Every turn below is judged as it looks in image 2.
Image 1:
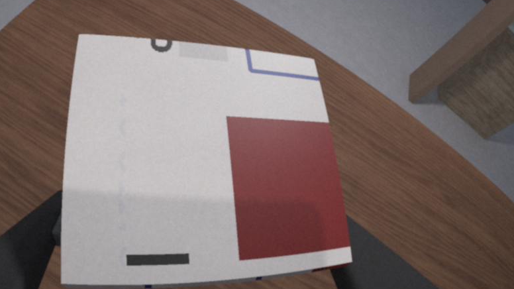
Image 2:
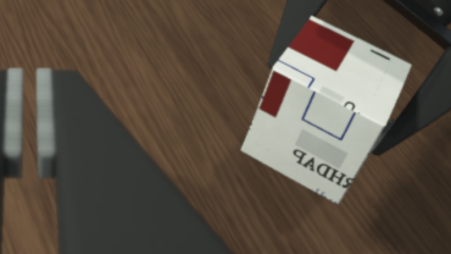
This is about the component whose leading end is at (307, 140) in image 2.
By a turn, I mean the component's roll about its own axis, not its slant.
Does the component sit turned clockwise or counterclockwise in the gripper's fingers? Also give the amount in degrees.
Counterclockwise, 12.9 deg
